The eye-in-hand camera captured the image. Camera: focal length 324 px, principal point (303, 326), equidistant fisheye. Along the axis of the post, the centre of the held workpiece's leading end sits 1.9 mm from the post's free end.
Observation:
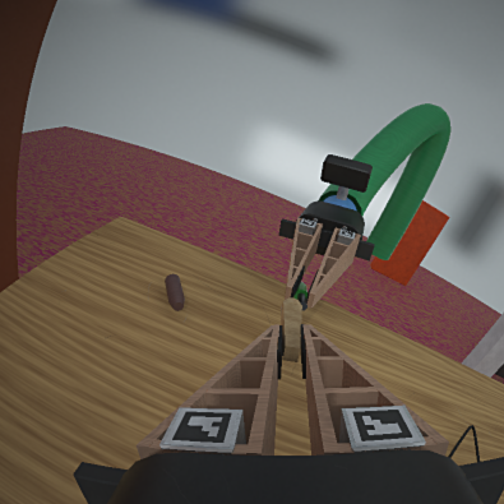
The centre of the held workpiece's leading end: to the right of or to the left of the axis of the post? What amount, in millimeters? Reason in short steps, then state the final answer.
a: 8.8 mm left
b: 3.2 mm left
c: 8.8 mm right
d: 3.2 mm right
Leading end at (291, 307), post at (302, 306)
Gap along the axis ≈ 1.9 mm
Pushed straight on, it lands at (291, 307)
Its miss has a component of 11.6 px to the left
Scale that way ≈ 1.32 px/mm
Offset = 11.6 / 1.32 = 8.8 mm
Answer: a

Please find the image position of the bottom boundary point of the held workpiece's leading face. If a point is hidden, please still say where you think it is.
(291, 317)

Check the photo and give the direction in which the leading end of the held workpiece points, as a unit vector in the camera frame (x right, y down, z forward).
[-0.04, -0.31, 0.95]

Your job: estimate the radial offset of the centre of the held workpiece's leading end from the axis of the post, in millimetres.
8.8 mm
